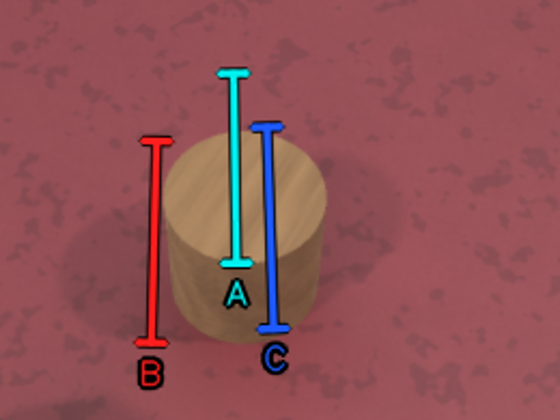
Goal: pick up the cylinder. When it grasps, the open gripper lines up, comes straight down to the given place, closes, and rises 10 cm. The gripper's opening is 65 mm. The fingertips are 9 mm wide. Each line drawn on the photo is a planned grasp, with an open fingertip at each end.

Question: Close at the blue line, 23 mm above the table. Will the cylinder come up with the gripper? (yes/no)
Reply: yes
